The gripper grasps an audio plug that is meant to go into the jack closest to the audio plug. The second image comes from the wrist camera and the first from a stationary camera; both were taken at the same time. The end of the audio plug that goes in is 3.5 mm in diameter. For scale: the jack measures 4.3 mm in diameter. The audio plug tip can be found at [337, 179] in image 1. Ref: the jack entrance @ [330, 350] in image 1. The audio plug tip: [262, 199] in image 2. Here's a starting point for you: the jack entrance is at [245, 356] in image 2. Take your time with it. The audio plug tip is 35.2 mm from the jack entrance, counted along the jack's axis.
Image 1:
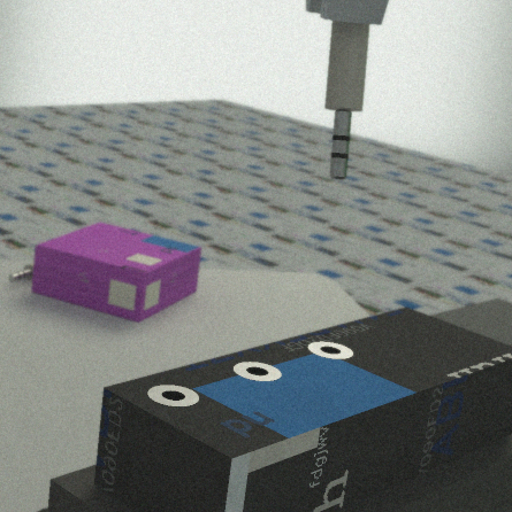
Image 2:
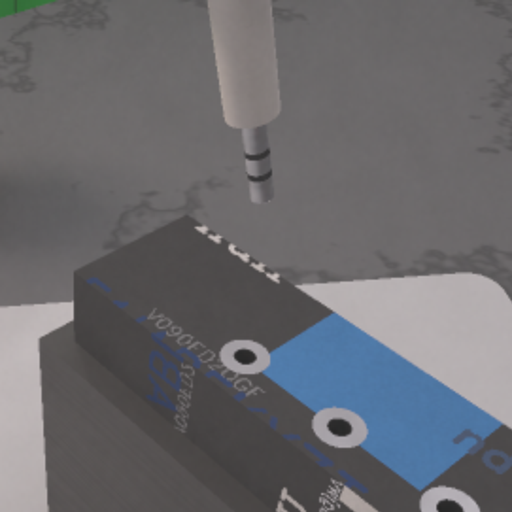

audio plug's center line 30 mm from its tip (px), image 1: [350, 29]
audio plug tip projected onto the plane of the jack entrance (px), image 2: [230, 368]
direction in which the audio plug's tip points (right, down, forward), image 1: [-0.08, 1.00, 0.00]

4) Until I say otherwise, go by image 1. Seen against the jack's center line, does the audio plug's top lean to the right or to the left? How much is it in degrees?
left, 4°
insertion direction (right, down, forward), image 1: [-0.10, 0.96, 0.26]

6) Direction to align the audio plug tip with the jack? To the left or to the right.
right

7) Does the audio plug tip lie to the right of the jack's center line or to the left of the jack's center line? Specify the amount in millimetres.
left, 3.7 mm

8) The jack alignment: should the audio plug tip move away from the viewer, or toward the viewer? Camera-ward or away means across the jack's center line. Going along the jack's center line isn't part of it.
toward
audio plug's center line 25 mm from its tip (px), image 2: [242, 33]
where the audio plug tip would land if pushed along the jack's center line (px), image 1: [313, 343]

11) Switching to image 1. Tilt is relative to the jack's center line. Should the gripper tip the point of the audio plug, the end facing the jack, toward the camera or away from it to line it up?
Away from it
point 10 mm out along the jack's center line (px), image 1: [337, 304]
